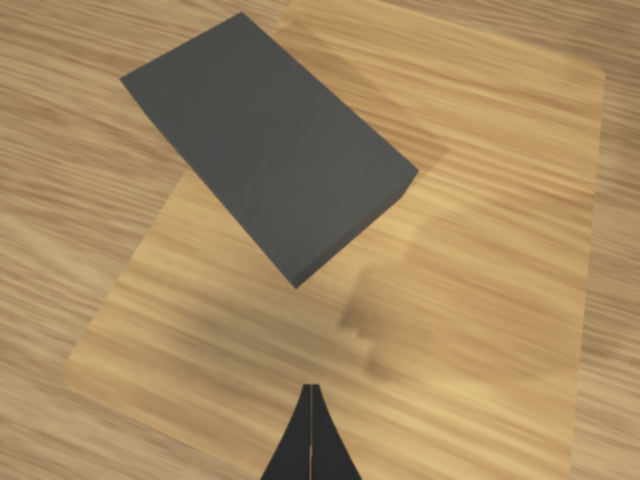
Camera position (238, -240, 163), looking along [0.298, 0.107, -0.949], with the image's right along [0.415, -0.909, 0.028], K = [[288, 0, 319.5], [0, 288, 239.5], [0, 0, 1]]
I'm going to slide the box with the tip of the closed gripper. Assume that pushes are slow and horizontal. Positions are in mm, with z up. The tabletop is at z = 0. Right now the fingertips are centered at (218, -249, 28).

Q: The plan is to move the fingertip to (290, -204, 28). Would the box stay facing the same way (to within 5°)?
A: Yes

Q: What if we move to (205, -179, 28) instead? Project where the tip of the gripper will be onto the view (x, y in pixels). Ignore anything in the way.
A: (151, 347)

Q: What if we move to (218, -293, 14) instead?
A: (399, 430)

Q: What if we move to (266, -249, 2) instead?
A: (348, 294)

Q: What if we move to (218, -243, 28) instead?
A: (298, 384)

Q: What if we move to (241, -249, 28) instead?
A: (333, 338)
